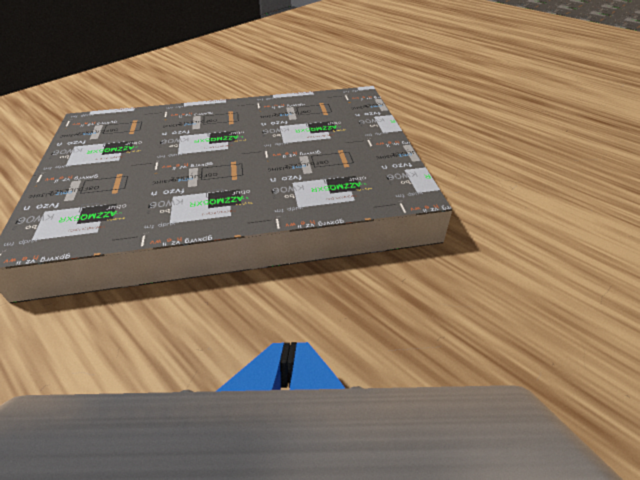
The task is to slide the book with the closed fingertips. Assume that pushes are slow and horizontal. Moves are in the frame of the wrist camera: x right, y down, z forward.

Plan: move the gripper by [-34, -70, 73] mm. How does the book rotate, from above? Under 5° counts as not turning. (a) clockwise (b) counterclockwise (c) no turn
c

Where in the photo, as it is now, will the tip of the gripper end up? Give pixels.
[234, 178]

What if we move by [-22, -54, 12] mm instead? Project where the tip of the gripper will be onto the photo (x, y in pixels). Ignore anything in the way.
[231, 196]
